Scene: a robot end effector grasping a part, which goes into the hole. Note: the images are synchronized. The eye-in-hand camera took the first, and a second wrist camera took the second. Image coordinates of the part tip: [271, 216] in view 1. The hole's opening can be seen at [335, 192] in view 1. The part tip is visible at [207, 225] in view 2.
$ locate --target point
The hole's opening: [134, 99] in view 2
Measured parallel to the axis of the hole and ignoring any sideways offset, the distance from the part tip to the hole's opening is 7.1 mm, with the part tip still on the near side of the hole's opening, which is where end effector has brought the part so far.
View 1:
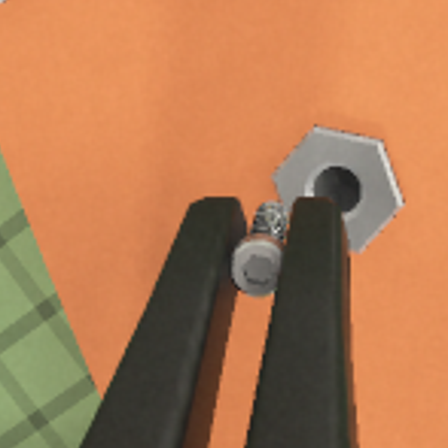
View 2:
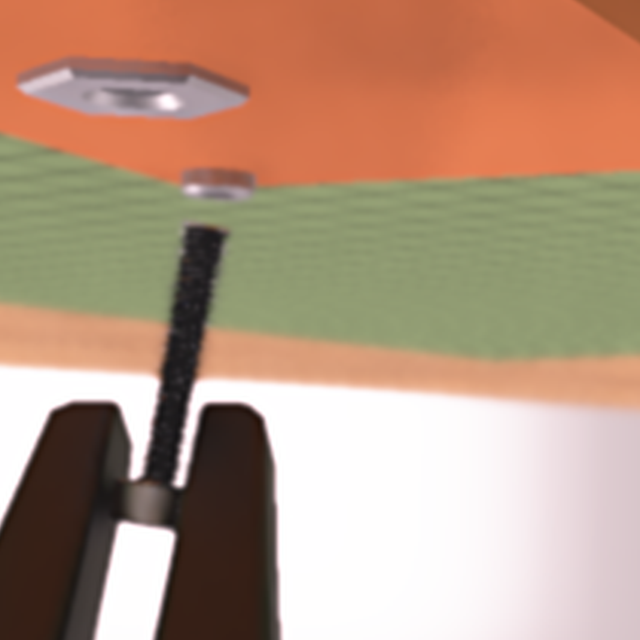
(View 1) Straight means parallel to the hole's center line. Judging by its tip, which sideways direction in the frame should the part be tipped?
Right

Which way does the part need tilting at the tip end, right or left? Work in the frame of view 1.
Right

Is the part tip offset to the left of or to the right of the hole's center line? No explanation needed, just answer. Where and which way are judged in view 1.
left

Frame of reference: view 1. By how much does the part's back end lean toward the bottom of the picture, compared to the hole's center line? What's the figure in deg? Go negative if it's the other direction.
-1
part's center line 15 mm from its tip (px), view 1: [260, 262]
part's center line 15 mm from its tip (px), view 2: [156, 488]
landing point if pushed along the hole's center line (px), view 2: [209, 98]
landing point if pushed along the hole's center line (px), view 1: [289, 196]
